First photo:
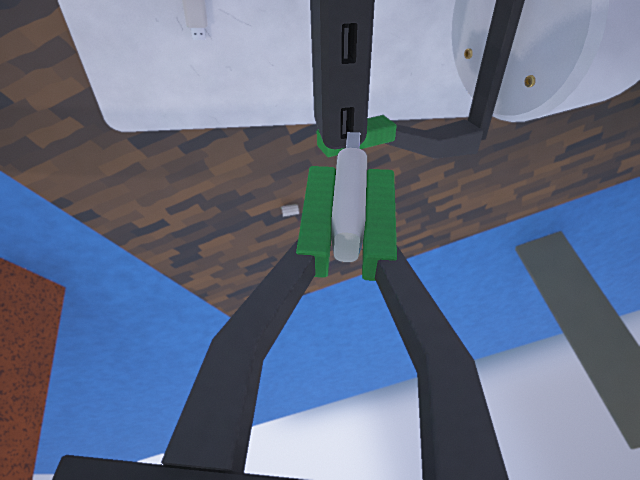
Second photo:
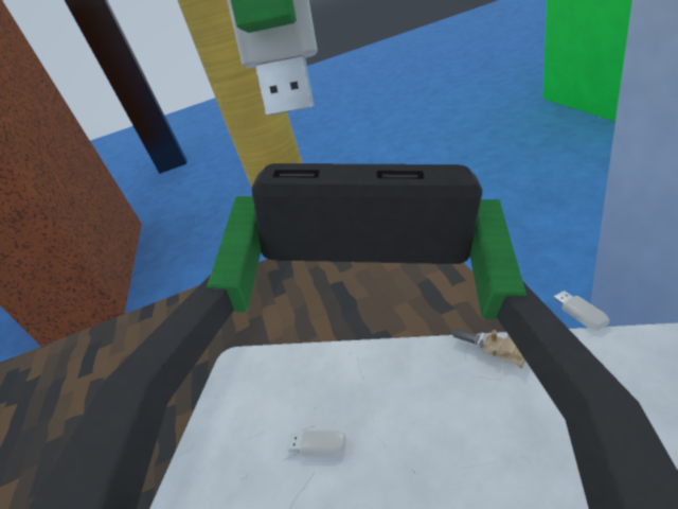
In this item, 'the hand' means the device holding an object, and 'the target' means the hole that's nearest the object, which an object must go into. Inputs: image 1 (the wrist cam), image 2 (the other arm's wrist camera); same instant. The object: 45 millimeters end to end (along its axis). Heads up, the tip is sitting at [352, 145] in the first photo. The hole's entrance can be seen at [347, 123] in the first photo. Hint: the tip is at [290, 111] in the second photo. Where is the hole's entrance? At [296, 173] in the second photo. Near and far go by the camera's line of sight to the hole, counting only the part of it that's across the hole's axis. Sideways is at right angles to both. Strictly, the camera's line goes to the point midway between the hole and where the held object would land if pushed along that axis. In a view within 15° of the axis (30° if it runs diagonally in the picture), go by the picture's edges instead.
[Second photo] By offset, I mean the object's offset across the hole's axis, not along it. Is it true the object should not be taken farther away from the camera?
Yes

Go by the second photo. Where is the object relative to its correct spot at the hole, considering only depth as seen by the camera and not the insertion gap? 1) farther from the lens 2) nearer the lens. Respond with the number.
1

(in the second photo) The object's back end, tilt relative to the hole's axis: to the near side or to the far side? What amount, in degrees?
far side, 17 degrees

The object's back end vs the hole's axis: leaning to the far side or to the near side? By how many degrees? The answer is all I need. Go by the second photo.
far side, 17 degrees

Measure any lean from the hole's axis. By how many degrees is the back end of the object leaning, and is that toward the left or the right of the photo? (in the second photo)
7°, toward the left.

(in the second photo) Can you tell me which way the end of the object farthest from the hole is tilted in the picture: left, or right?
Left

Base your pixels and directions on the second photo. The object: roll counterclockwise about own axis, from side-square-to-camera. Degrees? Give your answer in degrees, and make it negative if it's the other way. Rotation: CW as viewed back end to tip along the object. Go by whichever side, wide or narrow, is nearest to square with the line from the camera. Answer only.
-11
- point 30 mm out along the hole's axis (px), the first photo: [367, 164]
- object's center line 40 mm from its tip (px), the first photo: [347, 233]
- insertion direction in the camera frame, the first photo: [-0.17, -0.66, 0.73]
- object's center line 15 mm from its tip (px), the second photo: [277, 47]
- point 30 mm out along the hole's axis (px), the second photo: [286, 55]
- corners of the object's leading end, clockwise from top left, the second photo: [265, 115], [311, 107], [314, 106], [270, 115]
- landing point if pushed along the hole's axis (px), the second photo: [295, 171]
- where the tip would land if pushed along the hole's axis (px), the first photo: [342, 124]
